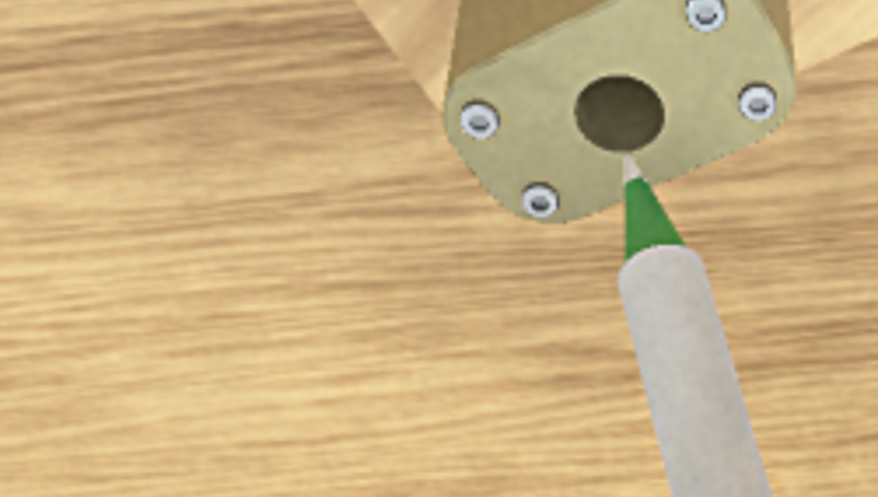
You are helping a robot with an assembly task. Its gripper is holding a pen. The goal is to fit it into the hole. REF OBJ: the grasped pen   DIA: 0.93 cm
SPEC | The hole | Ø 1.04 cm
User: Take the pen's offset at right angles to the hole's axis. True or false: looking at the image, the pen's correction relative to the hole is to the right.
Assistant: False
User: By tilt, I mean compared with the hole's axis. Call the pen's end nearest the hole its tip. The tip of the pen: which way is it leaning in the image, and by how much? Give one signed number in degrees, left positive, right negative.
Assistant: 12°
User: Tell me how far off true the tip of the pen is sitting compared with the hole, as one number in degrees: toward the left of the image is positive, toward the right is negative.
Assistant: 12°
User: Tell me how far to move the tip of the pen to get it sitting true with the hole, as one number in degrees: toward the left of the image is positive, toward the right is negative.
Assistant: -12°
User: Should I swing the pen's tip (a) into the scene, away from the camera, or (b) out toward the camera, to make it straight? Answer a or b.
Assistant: a
